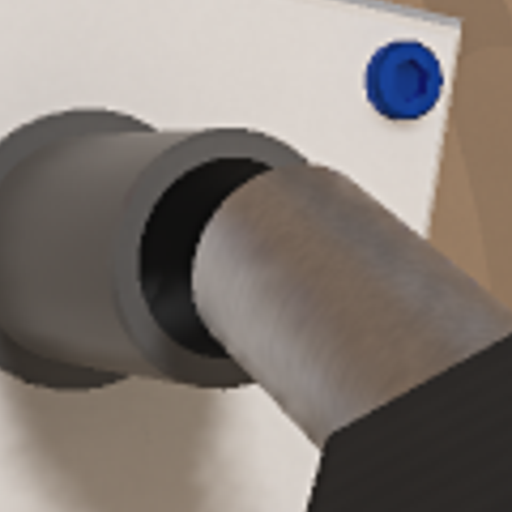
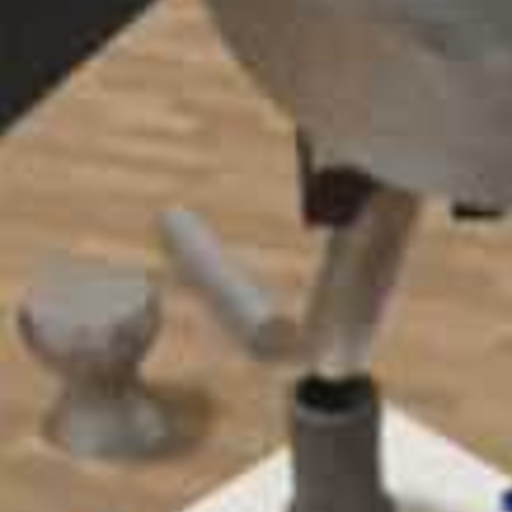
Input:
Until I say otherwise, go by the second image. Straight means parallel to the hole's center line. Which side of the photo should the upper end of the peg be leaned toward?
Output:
The left.
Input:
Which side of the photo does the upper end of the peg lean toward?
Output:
The right.
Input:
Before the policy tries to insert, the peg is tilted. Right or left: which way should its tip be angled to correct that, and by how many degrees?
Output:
Right, 15 degrees
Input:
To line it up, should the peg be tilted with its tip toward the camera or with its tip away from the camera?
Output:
Tilt it 12° with its tip toward the camera.
